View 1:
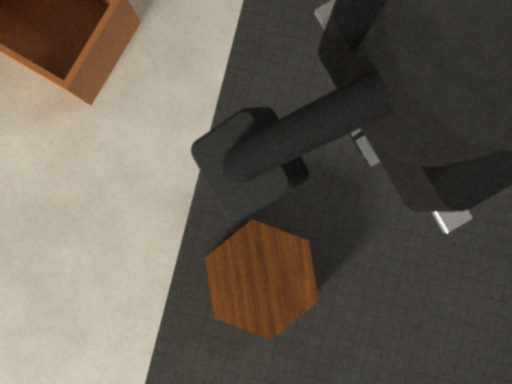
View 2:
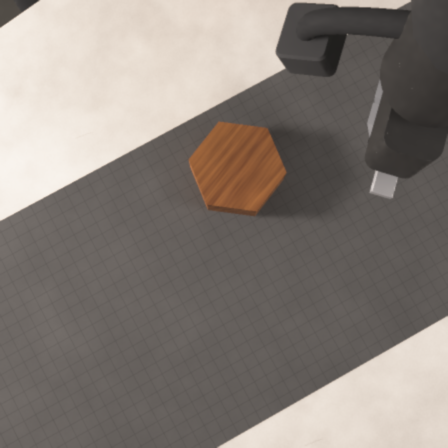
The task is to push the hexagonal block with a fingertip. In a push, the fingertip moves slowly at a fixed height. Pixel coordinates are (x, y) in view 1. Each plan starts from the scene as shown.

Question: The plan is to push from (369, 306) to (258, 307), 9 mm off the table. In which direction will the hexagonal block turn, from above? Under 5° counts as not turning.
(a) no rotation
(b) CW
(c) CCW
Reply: b

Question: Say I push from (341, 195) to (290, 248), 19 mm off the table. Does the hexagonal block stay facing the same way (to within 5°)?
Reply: Yes.

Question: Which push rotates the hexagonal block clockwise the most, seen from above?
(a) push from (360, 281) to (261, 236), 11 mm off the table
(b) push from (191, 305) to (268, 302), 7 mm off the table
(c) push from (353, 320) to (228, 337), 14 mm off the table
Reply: (c)

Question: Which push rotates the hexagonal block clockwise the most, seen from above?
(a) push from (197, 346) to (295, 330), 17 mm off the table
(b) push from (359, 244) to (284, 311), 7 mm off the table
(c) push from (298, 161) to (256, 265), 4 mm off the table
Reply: (b)
